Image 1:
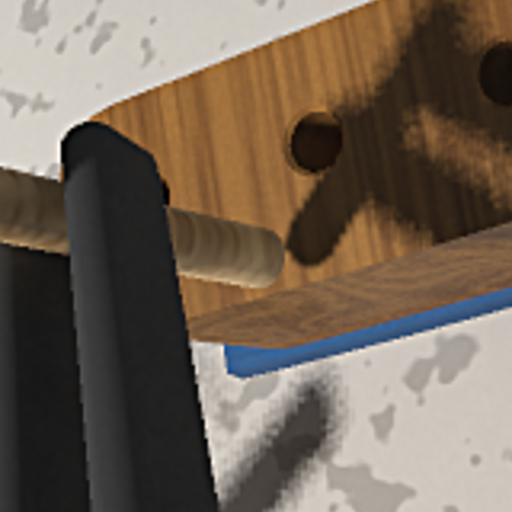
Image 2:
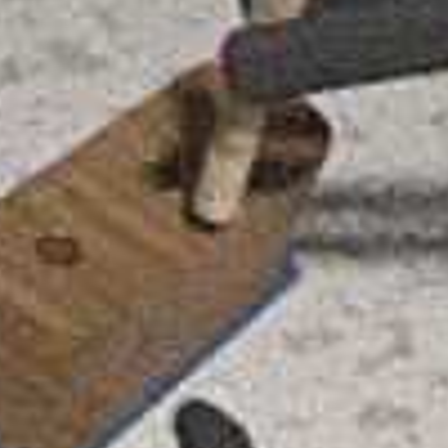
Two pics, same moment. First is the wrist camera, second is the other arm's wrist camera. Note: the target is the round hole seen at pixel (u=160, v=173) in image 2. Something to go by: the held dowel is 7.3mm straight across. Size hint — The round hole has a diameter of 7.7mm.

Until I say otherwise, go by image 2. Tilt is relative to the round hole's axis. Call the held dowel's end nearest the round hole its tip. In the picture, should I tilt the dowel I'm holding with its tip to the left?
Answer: Yes
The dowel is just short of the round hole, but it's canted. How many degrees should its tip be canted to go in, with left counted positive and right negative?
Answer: +2°
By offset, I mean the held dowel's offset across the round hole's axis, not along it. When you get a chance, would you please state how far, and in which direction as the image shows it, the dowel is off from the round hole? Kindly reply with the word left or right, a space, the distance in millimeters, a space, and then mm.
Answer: right 10 mm
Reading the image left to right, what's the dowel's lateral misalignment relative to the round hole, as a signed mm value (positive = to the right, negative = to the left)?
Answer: +10 mm
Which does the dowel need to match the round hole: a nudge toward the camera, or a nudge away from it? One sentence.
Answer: It needs a nudge away from the camera.
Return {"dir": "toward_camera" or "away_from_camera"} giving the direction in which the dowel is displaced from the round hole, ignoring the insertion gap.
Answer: {"dir": "toward_camera"}
